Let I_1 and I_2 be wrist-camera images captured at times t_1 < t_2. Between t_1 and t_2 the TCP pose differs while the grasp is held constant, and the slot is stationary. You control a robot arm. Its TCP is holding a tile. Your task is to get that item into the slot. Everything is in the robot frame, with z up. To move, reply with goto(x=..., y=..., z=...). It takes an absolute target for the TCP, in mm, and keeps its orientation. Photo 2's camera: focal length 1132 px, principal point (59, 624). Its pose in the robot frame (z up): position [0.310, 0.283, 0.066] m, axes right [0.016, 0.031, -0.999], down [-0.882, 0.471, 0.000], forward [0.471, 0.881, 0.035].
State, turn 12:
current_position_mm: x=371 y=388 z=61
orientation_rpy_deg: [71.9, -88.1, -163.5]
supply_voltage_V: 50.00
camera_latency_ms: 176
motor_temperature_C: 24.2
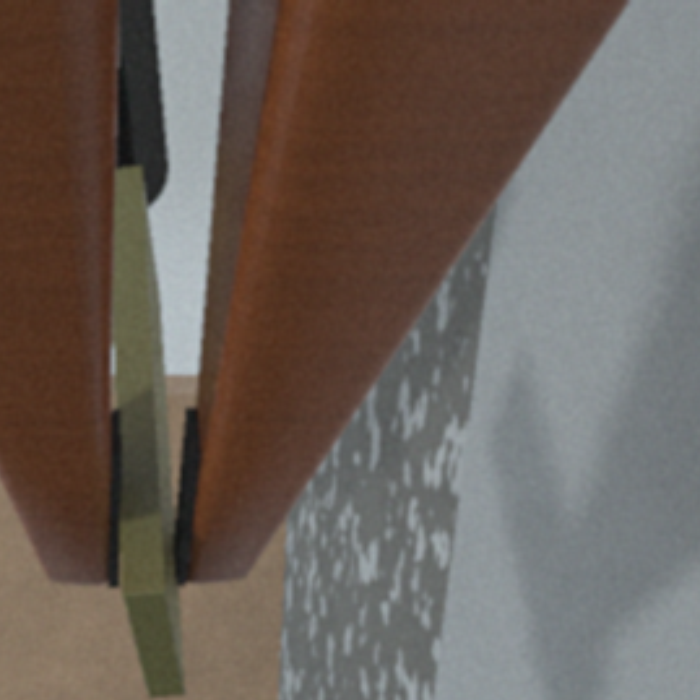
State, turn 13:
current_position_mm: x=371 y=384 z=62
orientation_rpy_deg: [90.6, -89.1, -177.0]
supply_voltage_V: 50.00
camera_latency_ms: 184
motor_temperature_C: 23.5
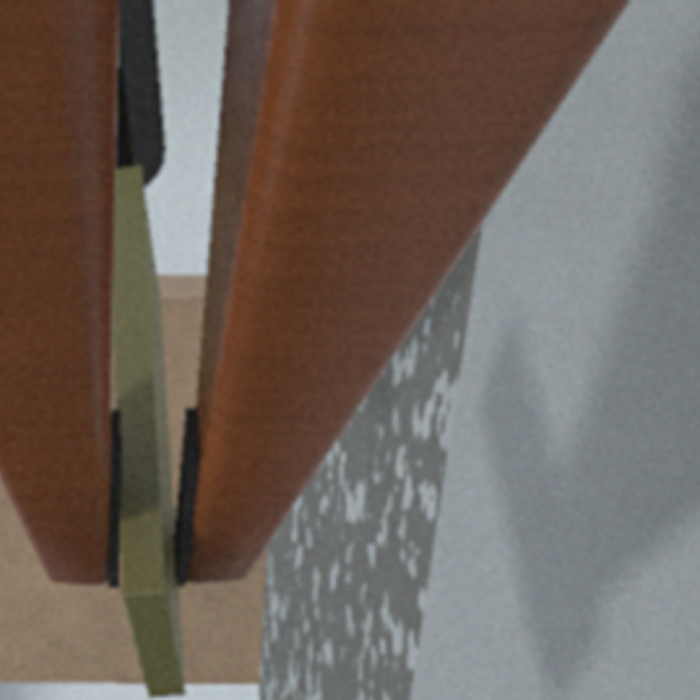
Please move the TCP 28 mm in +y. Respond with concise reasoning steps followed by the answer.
Now at x=371 y=384 z=62
Move by x=0 y=28 z=0
x: 371 + 0 = 371
y: 384 + 28 = 412
z: 62 + 0 = 62
Answer: goto(x=371, y=412, z=62)
